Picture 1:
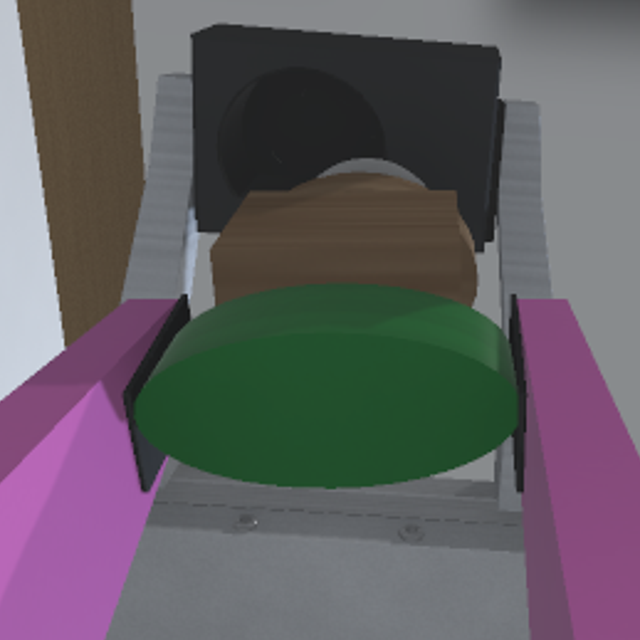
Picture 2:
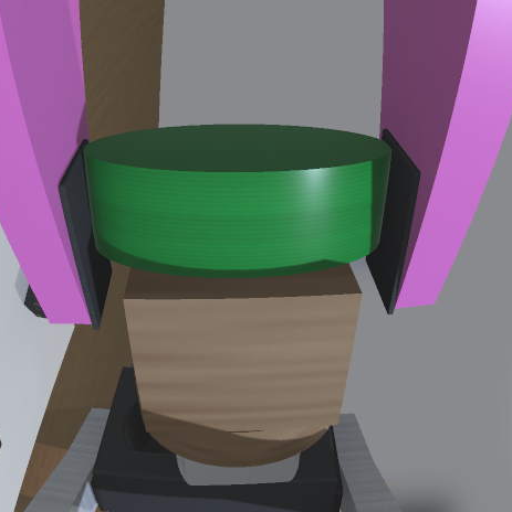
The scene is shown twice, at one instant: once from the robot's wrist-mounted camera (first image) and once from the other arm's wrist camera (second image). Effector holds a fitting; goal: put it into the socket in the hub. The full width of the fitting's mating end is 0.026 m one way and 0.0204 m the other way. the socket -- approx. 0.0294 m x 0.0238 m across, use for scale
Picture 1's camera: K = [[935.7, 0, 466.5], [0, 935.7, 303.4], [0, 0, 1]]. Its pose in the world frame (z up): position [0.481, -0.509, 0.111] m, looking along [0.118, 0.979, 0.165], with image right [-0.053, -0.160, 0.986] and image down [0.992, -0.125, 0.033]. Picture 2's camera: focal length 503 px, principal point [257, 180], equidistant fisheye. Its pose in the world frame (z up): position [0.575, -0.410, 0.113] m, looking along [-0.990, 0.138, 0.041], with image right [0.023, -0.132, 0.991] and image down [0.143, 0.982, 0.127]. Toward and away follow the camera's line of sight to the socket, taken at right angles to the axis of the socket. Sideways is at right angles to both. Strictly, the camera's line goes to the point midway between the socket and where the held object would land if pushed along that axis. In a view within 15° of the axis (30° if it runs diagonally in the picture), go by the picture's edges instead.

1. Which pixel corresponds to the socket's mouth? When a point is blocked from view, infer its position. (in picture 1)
[302, 154]
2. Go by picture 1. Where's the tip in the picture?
[369, 227]
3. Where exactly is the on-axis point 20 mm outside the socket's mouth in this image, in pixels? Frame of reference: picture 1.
[282, 182]
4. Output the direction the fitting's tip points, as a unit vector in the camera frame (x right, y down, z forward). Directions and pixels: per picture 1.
[-0.03, -0.37, 0.93]
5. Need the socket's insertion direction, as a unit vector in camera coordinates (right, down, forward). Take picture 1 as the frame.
[-0.01, -0.37, 0.93]
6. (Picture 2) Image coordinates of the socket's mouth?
[185, 423]
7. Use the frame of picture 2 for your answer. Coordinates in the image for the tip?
[238, 457]
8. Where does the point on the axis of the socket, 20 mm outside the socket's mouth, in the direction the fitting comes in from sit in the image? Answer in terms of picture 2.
[177, 364]
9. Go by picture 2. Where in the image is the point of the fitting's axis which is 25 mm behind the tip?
[238, 380]
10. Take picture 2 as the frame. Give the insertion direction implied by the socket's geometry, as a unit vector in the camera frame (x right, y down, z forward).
[0.00, 0.92, 0.39]
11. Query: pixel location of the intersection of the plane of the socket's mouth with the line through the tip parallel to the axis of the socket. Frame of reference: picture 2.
[238, 464]
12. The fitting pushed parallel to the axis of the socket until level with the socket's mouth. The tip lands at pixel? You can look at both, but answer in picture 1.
[370, 222]
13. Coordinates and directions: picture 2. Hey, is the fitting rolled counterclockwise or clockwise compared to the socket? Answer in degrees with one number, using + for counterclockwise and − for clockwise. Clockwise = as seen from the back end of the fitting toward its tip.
5
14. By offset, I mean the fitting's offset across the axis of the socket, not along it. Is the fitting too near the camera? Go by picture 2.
Yes
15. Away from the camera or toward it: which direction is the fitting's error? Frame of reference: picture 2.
Toward the camera.
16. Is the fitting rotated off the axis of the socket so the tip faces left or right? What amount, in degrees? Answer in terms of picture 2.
1° left
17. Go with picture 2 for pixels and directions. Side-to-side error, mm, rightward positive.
10.9 mm
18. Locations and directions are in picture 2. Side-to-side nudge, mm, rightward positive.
-10.9 mm
